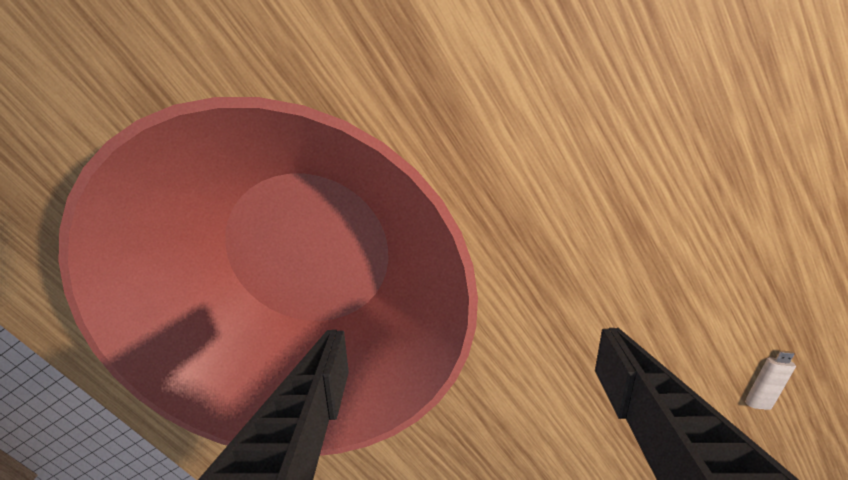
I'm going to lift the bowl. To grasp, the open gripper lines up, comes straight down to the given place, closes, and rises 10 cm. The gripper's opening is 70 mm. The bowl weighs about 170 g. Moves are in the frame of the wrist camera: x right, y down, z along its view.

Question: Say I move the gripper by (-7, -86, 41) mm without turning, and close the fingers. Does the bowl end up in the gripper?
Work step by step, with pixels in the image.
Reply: Open fingertips: (347, 95) and (535, 91)
Their height above the table: 34 mm
Way in: a finger hits the bowl at (336, 124).
Answer: No.
